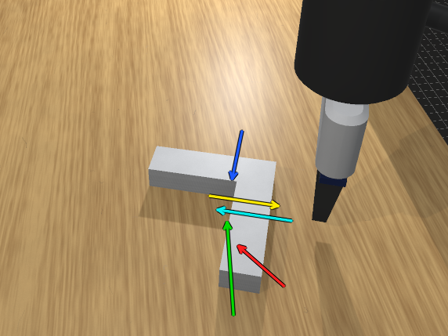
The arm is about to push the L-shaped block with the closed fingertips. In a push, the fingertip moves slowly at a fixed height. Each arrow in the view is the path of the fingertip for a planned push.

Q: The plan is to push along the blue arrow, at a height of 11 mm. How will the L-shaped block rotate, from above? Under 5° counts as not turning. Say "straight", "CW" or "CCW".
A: straight
